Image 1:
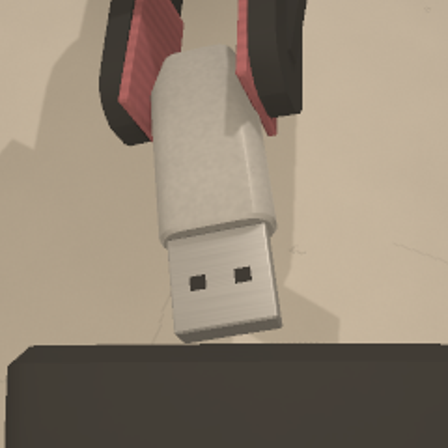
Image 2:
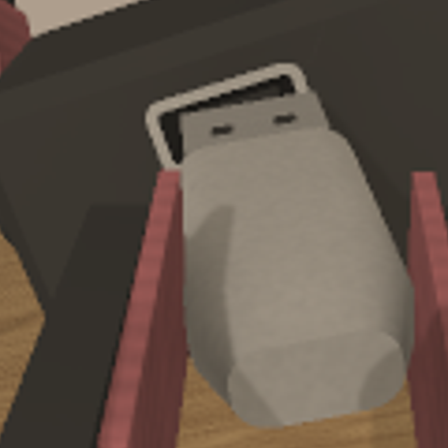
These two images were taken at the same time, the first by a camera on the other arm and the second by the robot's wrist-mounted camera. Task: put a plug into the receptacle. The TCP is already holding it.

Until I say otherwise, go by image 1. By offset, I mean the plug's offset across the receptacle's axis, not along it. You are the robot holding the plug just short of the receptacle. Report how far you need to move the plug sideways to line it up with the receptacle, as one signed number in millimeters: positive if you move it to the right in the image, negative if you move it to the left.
+1.9 mm
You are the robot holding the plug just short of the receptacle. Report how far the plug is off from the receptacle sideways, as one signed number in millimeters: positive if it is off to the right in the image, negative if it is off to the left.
-1.9 mm
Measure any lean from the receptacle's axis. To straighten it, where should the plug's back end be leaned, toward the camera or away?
It should be leaned toward the camera.
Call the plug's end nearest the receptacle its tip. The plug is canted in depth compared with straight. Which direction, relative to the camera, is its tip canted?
Toward the camera
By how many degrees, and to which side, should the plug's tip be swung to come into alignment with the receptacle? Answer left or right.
6.2 degrees, left
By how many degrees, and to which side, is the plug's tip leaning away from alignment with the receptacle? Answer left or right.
6.2 degrees, right
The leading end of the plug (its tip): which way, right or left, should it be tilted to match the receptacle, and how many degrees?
Left, 6.2°
